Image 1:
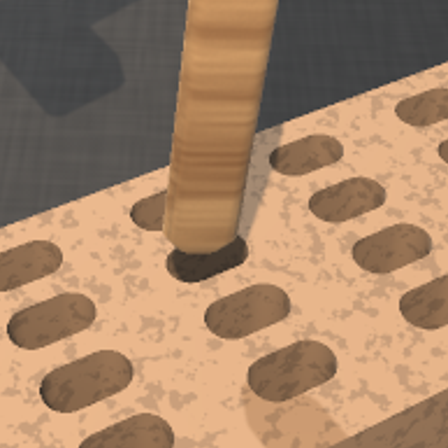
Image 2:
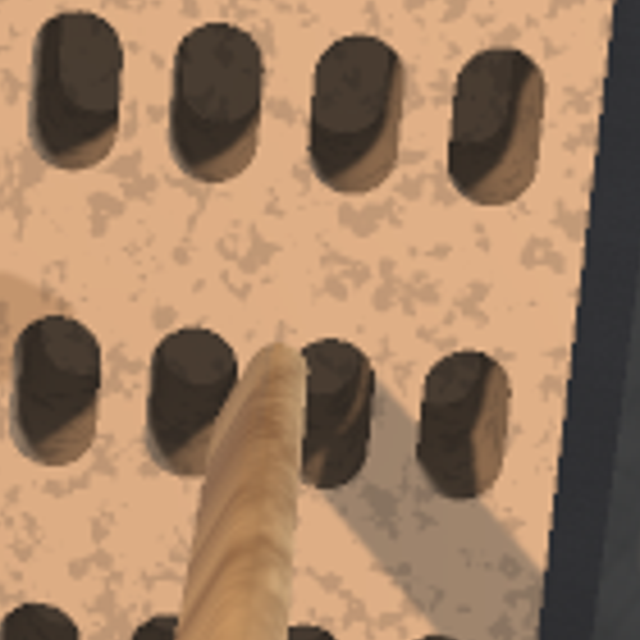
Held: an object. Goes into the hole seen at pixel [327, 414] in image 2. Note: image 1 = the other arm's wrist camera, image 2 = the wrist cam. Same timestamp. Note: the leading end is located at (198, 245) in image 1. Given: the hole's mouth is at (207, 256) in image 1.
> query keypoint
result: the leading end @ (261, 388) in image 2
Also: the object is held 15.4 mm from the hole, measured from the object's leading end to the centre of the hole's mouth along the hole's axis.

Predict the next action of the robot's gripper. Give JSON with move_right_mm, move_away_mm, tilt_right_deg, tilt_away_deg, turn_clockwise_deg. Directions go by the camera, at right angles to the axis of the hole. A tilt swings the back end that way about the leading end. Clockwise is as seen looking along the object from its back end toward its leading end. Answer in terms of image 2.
{"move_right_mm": 7.4, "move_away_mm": 8.3, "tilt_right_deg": 2, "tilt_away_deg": -3, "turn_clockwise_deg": -24}
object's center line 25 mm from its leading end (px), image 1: (211, 150)
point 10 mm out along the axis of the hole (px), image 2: (328, 443)
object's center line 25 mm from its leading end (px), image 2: (249, 482)
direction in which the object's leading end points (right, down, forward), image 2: [0.04, -0.27, 0.96]
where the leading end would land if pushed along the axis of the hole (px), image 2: (263, 346)
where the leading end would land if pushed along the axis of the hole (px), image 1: (195, 297)
